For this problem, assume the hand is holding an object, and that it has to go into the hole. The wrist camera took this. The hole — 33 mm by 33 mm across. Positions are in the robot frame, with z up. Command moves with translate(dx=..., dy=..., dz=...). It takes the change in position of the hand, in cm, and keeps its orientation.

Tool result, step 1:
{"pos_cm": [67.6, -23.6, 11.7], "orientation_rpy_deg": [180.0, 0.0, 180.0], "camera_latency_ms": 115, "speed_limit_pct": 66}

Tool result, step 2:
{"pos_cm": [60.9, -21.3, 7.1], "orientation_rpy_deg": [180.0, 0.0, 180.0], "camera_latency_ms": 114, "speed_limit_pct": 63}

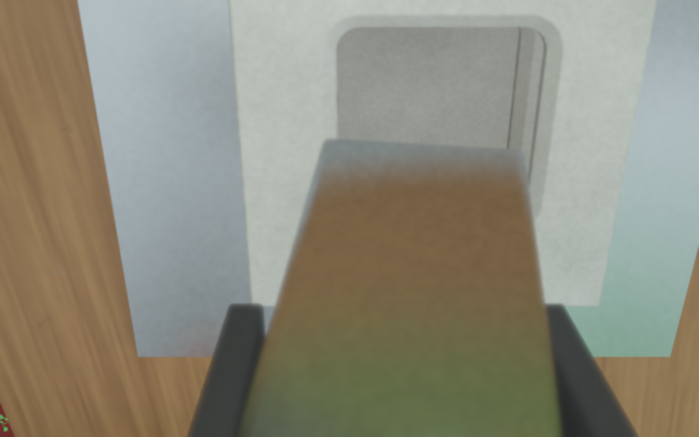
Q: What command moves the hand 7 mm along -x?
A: translate(dx=-0.7, dy=0.0, dz=0.0)
